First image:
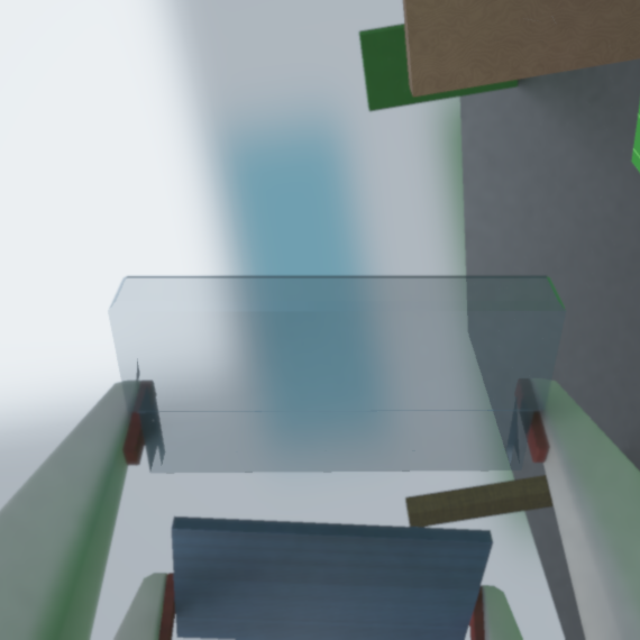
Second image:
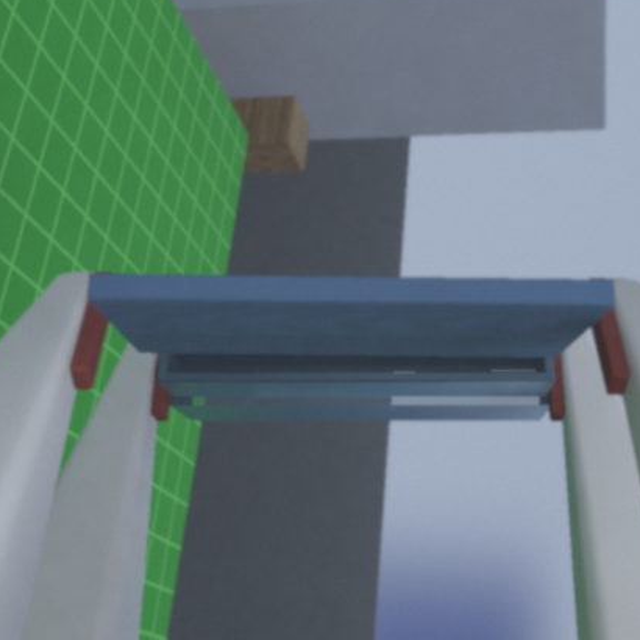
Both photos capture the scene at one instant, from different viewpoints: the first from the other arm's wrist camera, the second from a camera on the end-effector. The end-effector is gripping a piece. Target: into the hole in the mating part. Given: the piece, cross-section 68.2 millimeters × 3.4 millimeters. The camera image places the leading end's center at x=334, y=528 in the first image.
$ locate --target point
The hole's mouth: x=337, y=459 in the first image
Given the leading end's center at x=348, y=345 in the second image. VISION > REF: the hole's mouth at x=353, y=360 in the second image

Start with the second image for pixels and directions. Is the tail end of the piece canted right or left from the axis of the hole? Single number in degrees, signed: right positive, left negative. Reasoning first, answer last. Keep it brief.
Leading end at x=348, y=345
30 mm back along its center line: x=351, y=302
If it were straight, that would be at x=334, y=299
The difference has a component of 17.0 px right
At about 7.3 px/mm, that's 17.0 / 7.3 = 2.3 mm
Its tail end leans asin(2.3 / 30) = 4° that way, so its leading end points left
So: 4
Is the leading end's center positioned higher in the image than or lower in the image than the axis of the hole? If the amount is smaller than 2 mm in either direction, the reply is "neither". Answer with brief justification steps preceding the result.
Leading end at x=348, y=345, hole at x=353, y=360
Gap along the axis ≈ 19.4 mm
Pushed straight in, it lands at x=355, y=367
Its miss has a component of 6.6 px down in the image
Scale that way ≈ 5.49 px/mm
Offset = 6.6 / 5.49 = 1.2 mm
So: neither
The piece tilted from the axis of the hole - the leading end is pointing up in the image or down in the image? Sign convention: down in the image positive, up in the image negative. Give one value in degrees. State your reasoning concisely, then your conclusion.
Leading end at x=348, y=345
30 mm back along its center line: x=351, y=302
If it were straight, that would be at x=334, y=299
The difference has a component of 3.8 px down in the image
At about 7.14 px/mm, that's 3.8 / 7.14 = 0.5 mm
Its tail end leans asin(0.5 / 30) = 1° that way, so its leading end points up in the image
So: -1
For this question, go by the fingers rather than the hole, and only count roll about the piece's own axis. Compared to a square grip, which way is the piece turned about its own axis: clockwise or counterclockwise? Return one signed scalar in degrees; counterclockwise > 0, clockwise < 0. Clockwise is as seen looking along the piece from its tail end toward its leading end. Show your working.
Across its leading end, its midline runs from x=140, y=342 to x=555, y=347
Square in the fingers, that would run from x=140, y=342 to x=555, y=347
So it's rolled about 0°
So: 0
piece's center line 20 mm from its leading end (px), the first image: x=327, y=588
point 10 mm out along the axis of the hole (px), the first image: x=336, y=493
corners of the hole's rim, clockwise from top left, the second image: x=168, y=350, x=543, y=349, x=544, y=371, x=166, y=372
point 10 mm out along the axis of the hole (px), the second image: x=350, y=349
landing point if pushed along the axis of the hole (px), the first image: x=335, y=463
